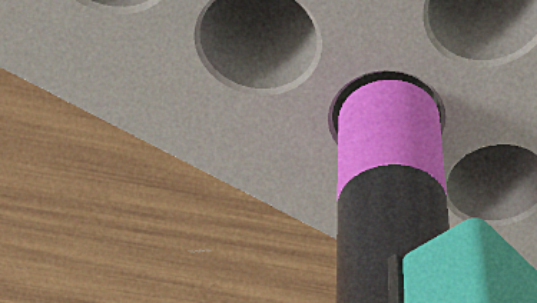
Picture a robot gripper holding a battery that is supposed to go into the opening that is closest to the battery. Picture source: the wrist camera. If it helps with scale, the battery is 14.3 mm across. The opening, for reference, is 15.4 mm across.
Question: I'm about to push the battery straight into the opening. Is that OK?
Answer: Yes. It's lined up and straight, so push it straight in.
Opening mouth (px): (386, 120)
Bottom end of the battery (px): (388, 120)
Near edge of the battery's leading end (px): (387, 78)
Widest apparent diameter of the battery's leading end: 101 px
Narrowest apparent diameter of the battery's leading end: 81 px
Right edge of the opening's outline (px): (441, 117)
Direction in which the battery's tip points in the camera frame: [-0.01, -0.78, 0.63]
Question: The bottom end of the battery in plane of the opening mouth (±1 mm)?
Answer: Yes
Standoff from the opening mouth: 0.2 mm
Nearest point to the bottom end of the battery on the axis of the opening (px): (386, 120)
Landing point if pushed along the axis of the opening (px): (388, 119)
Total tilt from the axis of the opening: 0°
